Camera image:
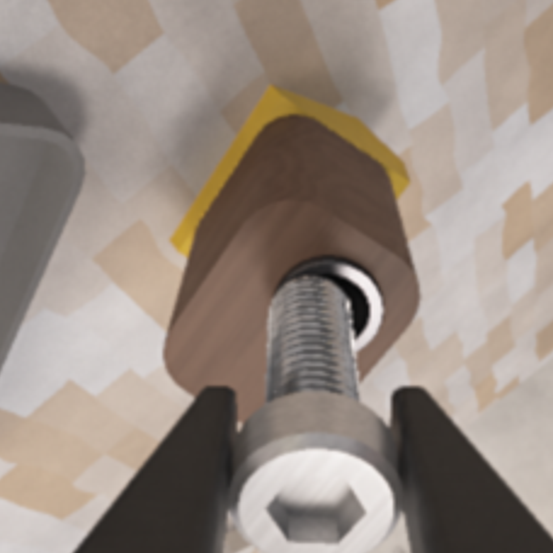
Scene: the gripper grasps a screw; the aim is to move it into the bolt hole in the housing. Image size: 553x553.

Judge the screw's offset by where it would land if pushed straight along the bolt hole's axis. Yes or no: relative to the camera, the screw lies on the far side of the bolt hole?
No
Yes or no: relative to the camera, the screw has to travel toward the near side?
No
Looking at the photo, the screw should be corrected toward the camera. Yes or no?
No
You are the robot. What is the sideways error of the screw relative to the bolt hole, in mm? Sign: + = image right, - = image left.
-3.6 mm
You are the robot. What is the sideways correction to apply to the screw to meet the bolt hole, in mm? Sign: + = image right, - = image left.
+3.6 mm
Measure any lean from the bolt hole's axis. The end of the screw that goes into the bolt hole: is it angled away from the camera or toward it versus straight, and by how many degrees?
Toward the camera, 2°
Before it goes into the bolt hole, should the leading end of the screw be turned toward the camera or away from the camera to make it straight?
away
